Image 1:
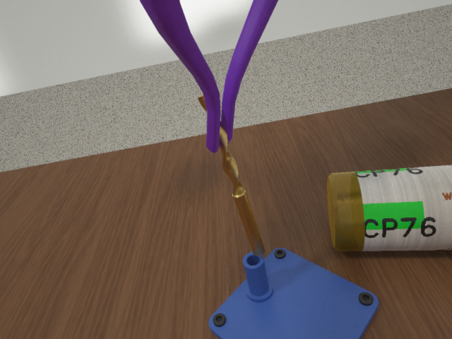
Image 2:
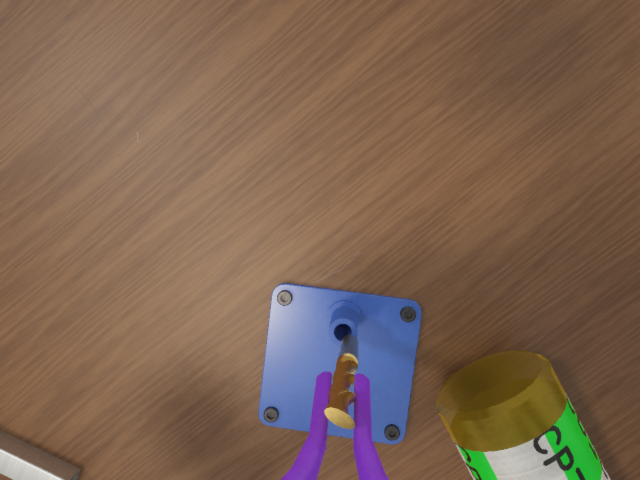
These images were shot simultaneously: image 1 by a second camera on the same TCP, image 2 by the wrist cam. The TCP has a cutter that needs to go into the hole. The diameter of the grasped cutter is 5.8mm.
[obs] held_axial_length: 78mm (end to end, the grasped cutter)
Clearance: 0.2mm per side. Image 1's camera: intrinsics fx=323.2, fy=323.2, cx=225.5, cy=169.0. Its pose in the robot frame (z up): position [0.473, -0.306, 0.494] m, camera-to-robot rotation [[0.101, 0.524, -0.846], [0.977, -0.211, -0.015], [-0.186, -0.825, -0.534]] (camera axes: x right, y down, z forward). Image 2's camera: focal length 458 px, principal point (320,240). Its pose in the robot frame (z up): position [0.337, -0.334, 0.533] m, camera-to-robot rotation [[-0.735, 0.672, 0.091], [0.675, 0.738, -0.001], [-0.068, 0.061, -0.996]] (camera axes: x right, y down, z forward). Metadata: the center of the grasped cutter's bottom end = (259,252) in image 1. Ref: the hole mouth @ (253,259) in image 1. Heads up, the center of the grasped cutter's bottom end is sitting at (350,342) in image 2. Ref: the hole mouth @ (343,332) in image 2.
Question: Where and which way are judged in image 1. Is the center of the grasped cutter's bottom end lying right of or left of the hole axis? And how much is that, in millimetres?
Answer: 4 mm right
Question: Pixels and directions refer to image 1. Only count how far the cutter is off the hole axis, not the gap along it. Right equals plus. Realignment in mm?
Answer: -4 mm
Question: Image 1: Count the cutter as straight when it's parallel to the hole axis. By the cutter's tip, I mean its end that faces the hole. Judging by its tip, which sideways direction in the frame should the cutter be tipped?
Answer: Left
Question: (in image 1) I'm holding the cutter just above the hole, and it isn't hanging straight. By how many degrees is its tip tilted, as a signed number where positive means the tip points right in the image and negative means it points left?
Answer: 6°
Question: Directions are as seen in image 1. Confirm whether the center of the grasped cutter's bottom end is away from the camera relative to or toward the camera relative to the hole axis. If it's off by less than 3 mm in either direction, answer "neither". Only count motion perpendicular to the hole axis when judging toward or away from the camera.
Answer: neither
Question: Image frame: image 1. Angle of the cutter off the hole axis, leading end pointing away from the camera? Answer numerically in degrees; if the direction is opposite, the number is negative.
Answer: -4
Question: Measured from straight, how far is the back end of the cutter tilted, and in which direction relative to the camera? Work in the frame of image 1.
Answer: 4°, away from the camera
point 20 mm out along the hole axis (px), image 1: (246,229)
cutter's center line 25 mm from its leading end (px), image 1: (245,210)
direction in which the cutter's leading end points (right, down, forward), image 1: [0.29, 0.83, 0.47]
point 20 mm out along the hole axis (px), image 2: (341,349)
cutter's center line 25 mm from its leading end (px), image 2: (348,357)
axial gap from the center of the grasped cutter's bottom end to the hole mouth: 4 mm
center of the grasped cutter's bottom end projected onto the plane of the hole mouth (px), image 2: (350,339)
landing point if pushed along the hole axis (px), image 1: (260,258)
